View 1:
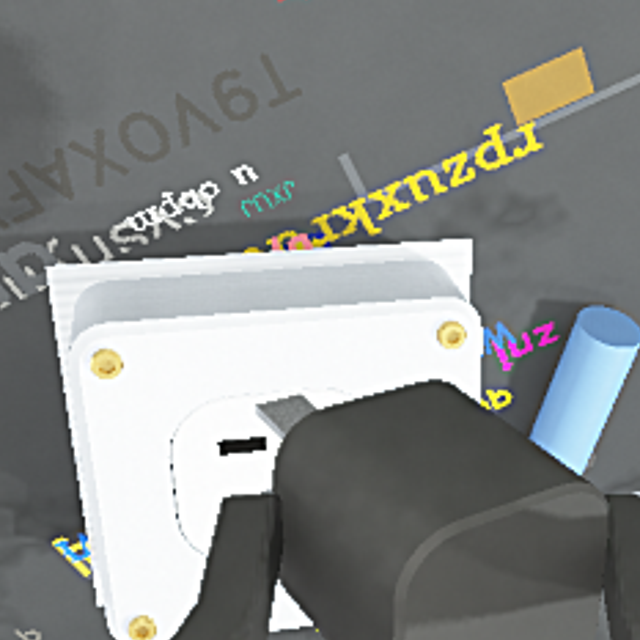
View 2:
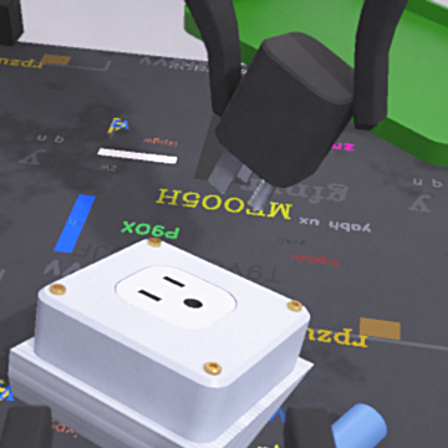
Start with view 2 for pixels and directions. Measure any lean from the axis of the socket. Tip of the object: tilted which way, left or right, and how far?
16° to the left
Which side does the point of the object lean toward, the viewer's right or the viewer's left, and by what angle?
The viewer's left, 16°
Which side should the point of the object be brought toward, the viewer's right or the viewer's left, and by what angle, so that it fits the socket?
The viewer's right, 16°
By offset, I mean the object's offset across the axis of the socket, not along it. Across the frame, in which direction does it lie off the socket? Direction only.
right
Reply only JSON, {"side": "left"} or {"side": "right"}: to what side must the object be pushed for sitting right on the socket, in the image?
{"side": "left"}
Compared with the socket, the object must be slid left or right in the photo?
Left
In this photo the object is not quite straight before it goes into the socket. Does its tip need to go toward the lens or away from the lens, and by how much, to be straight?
Toward the lens, 11°
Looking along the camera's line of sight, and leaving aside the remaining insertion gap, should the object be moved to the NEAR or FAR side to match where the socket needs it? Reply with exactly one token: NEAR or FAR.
NEAR
